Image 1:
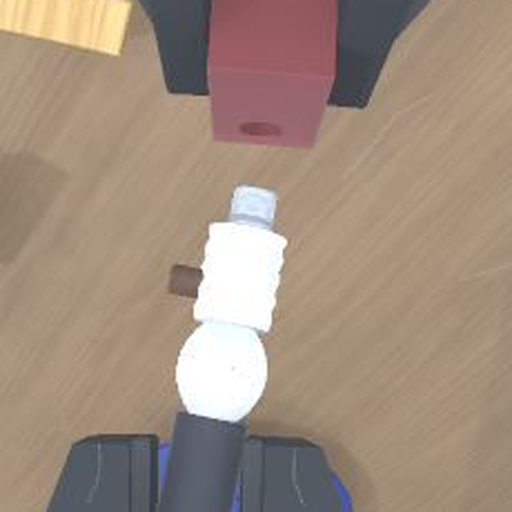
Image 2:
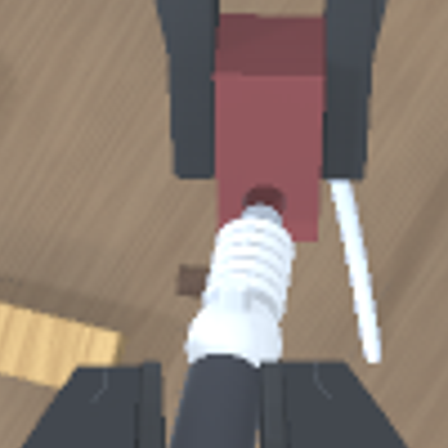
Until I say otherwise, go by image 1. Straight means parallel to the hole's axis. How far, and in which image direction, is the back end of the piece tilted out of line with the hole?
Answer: 6° to the left
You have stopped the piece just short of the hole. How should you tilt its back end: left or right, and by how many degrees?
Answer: Right, 6°
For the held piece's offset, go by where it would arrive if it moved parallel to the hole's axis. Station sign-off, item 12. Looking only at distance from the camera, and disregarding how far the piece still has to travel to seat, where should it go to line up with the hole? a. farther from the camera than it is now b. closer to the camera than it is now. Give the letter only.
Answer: a
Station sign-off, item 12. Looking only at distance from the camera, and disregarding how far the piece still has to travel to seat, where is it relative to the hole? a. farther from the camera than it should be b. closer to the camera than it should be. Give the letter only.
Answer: b
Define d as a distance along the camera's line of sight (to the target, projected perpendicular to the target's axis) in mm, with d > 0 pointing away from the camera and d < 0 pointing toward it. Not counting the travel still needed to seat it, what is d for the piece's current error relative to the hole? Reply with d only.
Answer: -5.9
